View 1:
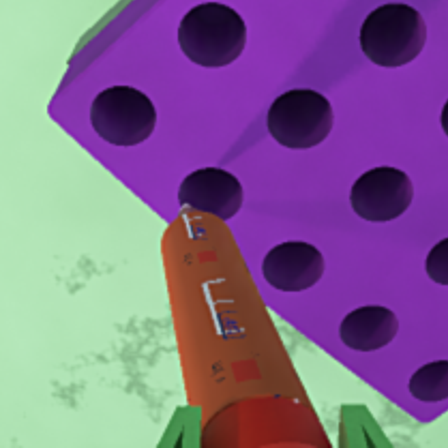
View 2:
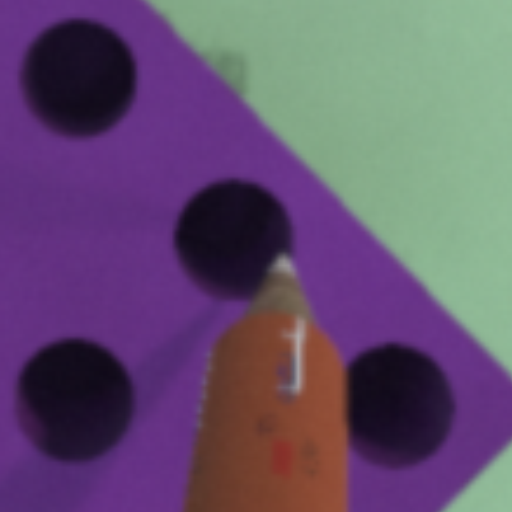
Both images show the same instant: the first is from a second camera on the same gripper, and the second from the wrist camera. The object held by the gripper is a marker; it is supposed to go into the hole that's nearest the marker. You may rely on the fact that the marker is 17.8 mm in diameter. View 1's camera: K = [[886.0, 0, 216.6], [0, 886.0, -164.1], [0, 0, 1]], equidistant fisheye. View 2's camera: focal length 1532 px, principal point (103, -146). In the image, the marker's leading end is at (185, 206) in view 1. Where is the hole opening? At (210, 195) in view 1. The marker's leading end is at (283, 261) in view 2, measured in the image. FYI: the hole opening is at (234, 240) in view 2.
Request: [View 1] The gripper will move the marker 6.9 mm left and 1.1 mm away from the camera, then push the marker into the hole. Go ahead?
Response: No. That move goes the wrong way. Swing the marker's back end 6° left and 14° away from the camera, pivoting on its leading end. Shift the marker 6.9 mm right and 1.1 mm away from the camera. Then slide it straight in.
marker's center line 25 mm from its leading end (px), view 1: (193, 231)
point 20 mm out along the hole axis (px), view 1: (209, 229)
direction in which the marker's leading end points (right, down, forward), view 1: [-0.11, 0.15, 0.98]
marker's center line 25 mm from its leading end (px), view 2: (278, 335)
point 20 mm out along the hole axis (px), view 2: (243, 261)
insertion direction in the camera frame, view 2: [0.02, 0.10, 1.00]
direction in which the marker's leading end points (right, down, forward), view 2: [0.14, -0.14, 0.98]
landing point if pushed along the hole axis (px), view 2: (277, 251)
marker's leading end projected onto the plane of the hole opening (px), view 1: (187, 190)
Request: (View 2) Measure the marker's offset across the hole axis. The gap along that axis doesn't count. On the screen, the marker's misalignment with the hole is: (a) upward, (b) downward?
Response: (b) downward
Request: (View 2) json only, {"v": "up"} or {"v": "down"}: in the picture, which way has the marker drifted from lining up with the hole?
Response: {"v": "down"}
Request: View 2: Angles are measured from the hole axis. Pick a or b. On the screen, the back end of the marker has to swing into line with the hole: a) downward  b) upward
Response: b
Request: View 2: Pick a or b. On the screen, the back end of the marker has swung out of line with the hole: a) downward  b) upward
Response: a
